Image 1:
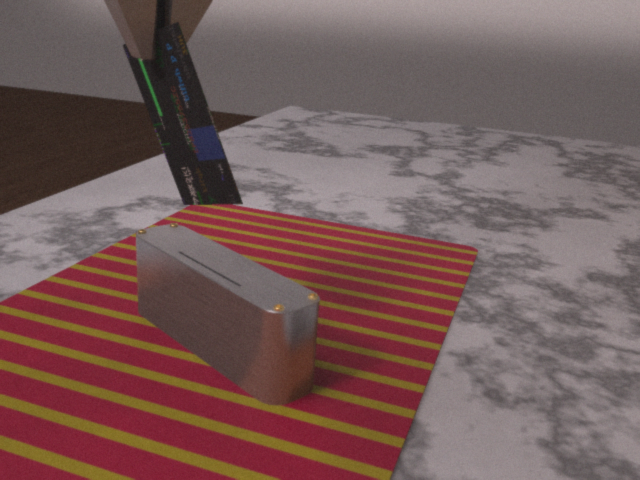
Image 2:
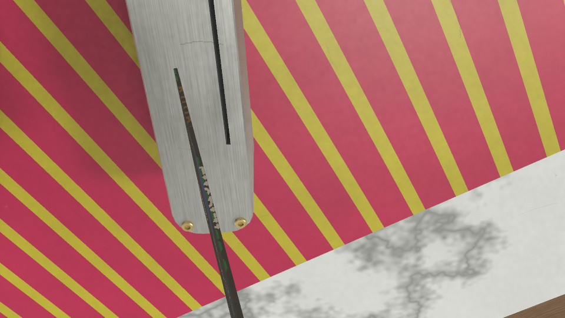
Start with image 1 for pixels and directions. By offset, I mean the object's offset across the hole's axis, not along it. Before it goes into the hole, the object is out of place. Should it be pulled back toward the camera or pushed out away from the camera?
Pulled back
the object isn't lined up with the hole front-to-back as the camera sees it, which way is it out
back, away from the camera
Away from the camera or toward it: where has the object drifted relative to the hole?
Away from it
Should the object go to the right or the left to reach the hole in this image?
The left
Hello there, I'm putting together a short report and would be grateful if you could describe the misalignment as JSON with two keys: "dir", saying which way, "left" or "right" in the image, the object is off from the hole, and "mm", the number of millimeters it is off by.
{"dir": "right", "mm": 2}
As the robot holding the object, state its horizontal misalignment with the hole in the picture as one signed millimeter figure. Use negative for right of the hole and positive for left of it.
-2 mm
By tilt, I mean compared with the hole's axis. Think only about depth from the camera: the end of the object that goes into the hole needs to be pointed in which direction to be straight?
Away from the camera
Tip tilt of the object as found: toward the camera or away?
As found, the tip is tilted 5° toward the camera.
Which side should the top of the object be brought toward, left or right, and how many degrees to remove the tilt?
Right, 20°
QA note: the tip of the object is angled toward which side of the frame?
Right
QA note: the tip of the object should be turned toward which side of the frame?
Left
